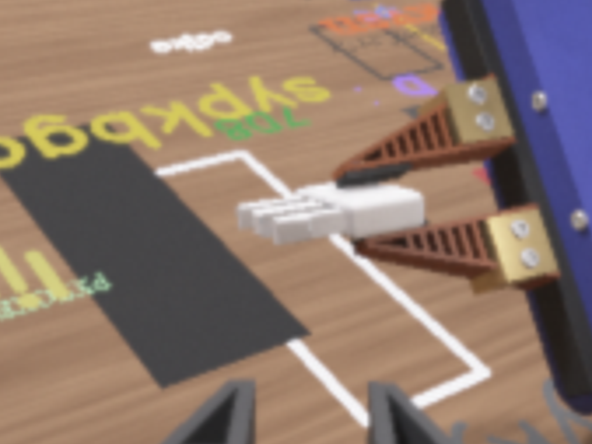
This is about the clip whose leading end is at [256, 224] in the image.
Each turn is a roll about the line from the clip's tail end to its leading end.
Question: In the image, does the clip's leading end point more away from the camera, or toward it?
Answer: toward
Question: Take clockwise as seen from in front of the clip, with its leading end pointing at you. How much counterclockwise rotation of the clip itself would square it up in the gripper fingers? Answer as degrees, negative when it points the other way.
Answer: 25
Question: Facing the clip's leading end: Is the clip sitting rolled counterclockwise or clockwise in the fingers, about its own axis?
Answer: clockwise
